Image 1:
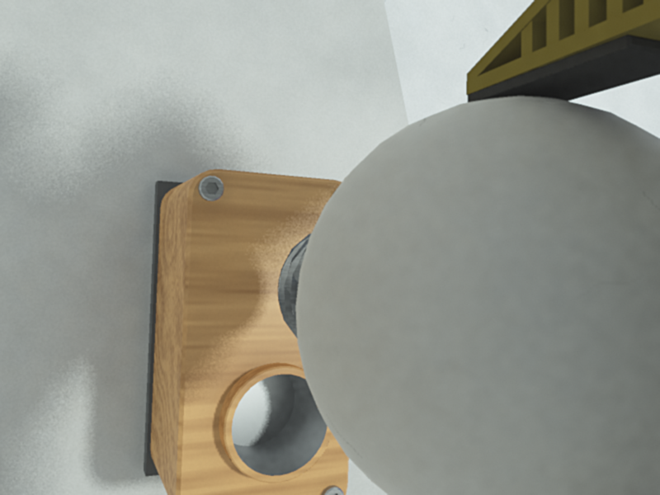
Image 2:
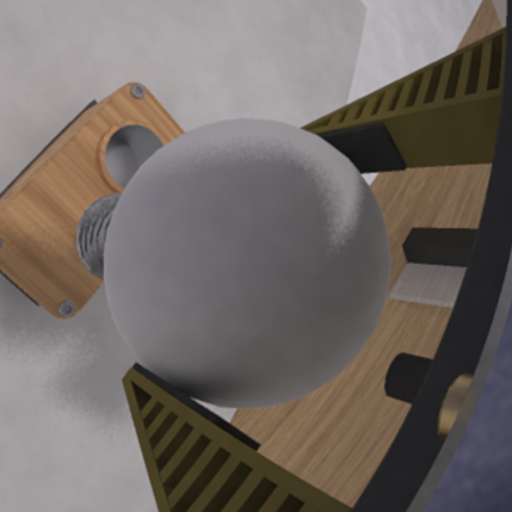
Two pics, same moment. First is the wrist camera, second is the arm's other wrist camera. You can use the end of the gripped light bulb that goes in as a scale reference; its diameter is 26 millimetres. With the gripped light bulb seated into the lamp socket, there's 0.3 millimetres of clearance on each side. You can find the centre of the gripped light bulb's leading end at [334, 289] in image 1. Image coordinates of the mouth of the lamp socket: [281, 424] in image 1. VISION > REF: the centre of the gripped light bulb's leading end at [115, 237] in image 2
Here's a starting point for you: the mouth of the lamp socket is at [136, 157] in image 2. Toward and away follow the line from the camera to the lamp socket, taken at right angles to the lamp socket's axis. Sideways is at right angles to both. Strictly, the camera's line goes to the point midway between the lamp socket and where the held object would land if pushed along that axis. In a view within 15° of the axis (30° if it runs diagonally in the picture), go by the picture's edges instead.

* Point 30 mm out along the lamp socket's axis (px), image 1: [326, 461]
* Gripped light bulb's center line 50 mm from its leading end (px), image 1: [473, 308]
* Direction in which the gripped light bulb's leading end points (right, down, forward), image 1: [-0.36, 0.02, 0.93]
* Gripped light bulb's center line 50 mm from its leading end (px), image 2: [223, 259]
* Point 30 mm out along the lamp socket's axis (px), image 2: [176, 146]
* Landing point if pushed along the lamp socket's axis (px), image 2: [77, 232]
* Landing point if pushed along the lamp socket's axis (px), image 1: [278, 281]

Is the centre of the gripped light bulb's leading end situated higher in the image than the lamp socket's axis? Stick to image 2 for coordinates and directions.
No

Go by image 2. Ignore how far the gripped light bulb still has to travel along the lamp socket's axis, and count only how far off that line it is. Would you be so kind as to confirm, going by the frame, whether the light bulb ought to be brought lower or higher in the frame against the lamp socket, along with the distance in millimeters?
Higher, 25.3 mm

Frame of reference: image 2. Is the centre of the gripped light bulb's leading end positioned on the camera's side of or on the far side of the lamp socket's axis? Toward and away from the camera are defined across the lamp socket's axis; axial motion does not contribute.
Camera's side

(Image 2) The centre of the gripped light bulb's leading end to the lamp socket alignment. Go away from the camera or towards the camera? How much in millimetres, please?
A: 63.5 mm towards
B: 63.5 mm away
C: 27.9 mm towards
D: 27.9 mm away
D

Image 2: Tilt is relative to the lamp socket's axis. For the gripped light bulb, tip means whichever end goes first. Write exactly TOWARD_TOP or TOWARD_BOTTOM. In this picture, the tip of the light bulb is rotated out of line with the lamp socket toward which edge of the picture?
TOWARD_TOP

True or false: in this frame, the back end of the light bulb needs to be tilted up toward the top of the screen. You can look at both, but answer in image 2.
True

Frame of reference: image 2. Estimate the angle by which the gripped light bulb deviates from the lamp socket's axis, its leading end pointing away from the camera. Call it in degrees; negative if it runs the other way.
-0.9

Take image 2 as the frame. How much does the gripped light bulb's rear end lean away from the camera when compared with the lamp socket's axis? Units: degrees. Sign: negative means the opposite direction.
0.9

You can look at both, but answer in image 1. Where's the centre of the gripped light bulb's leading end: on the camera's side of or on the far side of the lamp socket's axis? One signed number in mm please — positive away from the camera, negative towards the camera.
-18.4

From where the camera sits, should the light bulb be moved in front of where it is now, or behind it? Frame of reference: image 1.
behind
